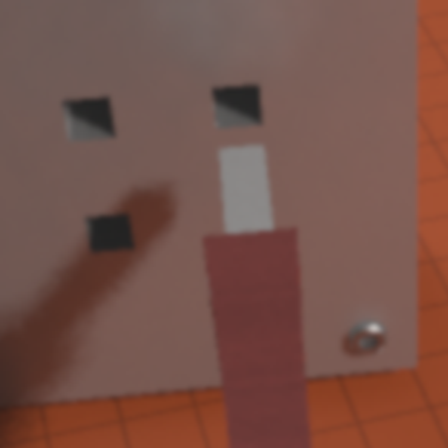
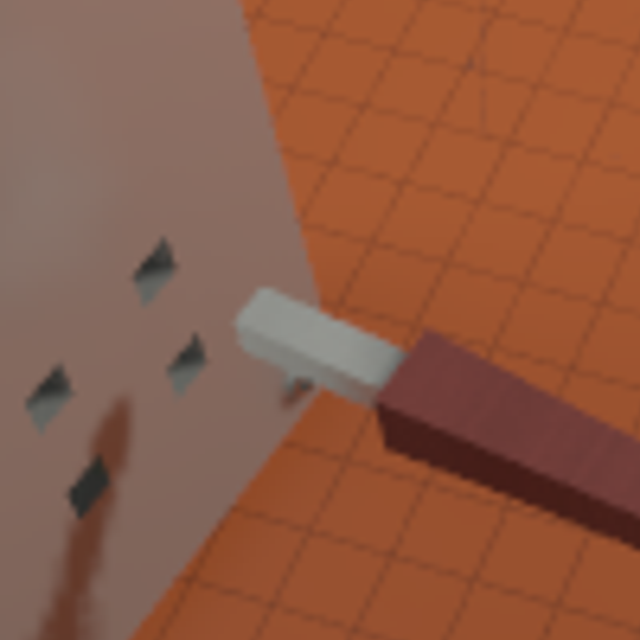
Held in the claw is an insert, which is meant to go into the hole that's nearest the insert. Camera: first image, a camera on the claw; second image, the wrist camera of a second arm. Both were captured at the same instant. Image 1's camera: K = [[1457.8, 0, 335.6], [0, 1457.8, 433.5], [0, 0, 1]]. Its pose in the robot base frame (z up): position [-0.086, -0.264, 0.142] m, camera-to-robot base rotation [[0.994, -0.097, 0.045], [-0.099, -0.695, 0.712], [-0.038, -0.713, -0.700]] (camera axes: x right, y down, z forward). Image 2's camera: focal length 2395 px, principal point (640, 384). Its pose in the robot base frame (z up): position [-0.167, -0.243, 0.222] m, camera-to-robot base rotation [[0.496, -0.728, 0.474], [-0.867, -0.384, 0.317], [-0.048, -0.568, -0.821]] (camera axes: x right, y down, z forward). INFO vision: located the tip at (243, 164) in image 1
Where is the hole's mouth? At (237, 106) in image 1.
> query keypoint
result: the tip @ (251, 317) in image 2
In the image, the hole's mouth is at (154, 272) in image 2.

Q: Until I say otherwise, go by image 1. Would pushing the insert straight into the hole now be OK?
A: Yes. It's lined up and straight, so guide it straight in.
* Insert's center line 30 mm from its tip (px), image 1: (264, 387)
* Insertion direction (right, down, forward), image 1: [-0.10, -0.69, 0.71]
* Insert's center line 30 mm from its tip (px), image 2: (569, 463)
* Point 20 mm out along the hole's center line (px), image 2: (356, 365)
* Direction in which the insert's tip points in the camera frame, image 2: [-0.87, -0.38, 0.32]
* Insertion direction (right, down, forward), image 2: [-0.87, -0.38, 0.32]
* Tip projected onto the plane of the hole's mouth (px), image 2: (154, 272)
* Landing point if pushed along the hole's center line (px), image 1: (237, 106)
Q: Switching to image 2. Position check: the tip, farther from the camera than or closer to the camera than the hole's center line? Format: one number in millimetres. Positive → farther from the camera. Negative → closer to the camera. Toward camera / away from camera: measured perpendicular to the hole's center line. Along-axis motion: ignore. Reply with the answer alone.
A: 0
